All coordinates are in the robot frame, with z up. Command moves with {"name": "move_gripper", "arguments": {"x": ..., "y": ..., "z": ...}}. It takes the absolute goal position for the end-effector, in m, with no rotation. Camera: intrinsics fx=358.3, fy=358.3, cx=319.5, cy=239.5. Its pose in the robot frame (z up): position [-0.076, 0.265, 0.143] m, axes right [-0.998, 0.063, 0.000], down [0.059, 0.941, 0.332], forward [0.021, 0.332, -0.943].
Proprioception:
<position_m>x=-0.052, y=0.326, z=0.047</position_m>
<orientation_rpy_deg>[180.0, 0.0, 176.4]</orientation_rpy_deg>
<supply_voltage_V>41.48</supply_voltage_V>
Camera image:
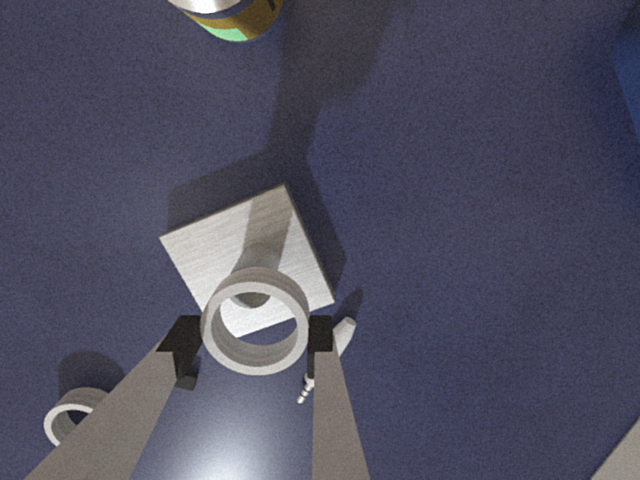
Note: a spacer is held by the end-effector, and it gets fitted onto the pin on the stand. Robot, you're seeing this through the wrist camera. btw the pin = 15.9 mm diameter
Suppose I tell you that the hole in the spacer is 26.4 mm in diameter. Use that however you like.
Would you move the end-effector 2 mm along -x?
{"name": "move_gripper", "arguments": {"x": -0.054, "y": 0.326, "z": 0.047}}
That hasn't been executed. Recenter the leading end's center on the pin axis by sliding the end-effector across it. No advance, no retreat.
{"name": "move_gripper", "arguments": {"x": -0.048, "y": 0.320, "z": 0.047}}
